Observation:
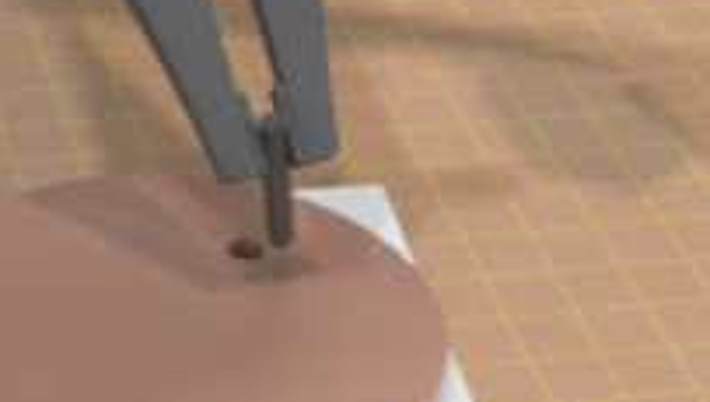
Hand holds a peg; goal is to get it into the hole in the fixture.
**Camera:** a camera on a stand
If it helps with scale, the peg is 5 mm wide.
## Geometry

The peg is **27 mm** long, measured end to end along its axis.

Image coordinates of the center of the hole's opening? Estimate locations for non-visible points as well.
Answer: [245, 250]

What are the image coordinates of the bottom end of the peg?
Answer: [281, 244]

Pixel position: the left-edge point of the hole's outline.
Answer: [226, 248]

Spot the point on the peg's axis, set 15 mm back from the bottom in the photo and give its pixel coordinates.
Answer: [276, 177]

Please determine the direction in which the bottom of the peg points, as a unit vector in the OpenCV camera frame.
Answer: [0.14, 0.72, 0.68]

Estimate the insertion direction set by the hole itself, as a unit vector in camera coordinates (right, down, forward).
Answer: [-0.01, 0.78, 0.62]

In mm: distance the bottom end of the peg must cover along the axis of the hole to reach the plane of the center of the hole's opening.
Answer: 2 mm

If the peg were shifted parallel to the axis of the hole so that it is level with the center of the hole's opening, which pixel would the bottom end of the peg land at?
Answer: [280, 255]

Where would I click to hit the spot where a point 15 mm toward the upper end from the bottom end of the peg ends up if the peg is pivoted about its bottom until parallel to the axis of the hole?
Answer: [288, 172]

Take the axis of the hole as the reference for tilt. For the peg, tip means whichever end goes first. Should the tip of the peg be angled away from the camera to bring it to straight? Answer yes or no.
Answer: no

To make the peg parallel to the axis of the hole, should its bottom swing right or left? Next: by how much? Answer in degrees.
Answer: 8° left

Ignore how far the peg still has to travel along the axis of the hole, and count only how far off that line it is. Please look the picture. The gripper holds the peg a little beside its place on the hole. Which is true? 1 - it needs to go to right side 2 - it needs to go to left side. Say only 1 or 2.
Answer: 2
